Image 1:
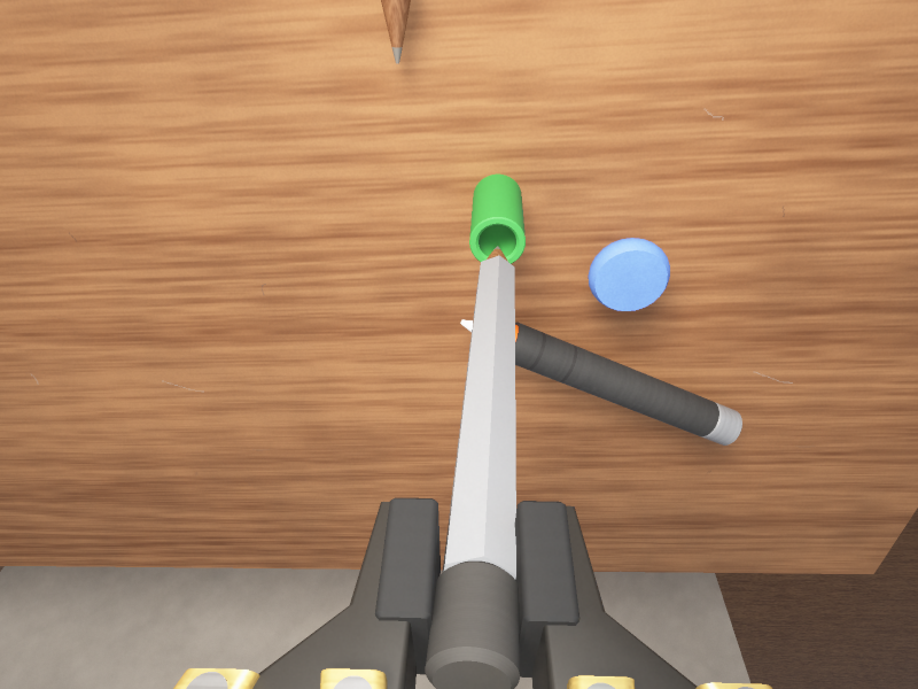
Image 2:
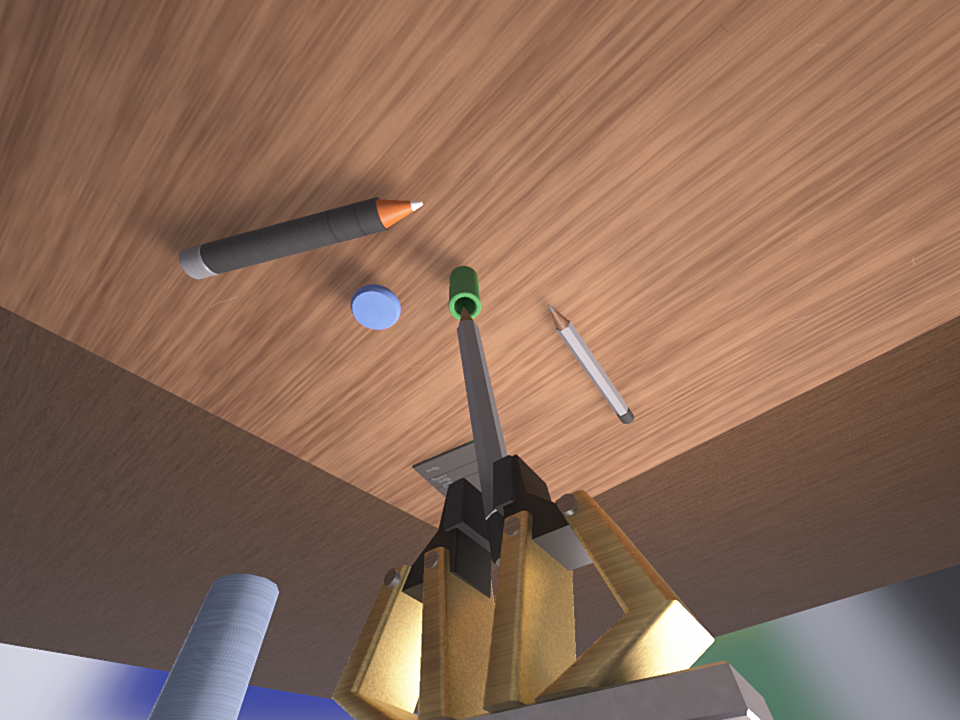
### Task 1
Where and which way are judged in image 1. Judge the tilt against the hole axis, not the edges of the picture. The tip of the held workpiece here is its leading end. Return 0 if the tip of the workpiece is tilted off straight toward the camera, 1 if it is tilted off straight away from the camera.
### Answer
1
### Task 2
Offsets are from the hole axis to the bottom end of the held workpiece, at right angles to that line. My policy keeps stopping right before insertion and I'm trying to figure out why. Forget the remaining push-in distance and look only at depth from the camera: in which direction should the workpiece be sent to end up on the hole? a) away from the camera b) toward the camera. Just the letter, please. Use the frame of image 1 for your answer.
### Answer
b
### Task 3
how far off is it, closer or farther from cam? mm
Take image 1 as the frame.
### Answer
farther, 1 mm
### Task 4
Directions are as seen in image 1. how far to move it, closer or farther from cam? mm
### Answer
closer, 1 mm
